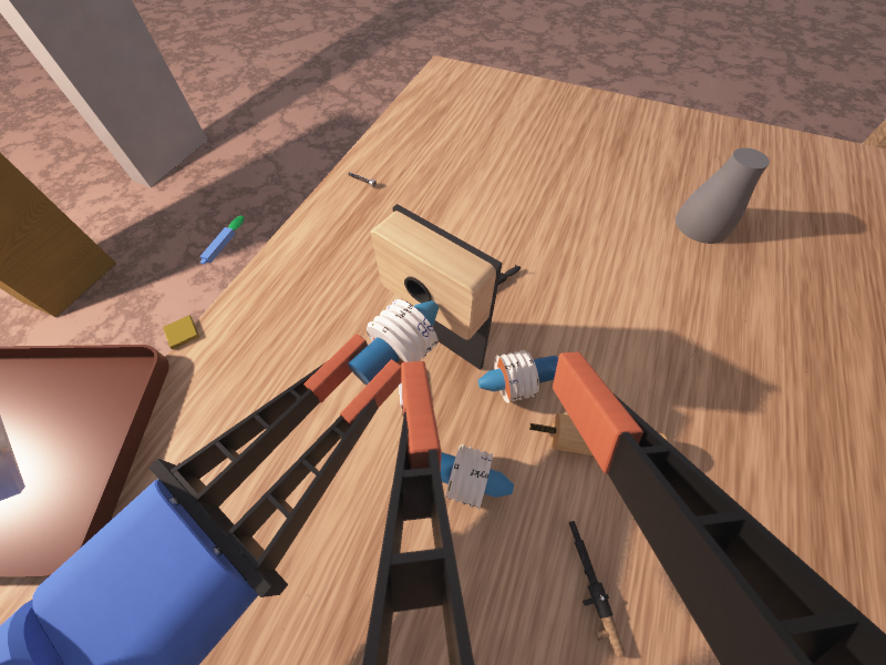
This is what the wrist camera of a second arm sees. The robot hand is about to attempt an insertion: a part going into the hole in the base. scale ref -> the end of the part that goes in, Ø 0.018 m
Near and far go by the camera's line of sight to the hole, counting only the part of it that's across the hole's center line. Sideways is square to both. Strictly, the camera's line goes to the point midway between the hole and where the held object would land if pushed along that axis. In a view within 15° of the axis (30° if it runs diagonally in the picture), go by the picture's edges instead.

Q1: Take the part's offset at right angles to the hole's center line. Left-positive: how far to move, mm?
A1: 15.1 mm
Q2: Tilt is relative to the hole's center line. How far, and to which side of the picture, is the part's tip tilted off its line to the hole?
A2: 2° to the right
